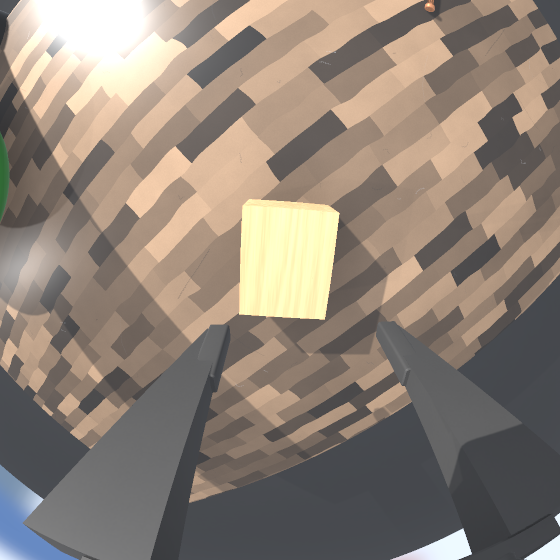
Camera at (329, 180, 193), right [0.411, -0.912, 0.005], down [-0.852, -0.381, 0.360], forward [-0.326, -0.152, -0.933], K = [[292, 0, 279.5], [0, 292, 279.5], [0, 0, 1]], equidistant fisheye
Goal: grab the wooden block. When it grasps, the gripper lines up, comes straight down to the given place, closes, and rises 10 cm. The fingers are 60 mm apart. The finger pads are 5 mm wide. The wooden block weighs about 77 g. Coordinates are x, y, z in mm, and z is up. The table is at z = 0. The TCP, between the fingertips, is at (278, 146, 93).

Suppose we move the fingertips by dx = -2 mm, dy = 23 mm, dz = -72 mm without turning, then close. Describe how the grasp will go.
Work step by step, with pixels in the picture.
Open fingertips: (213, 261) and (309, 260)
Their height above the table: 21 mm
Way in: a finger hits the wooden block at (325, 263).
Answer: A finger hits the wooden block on the way in.
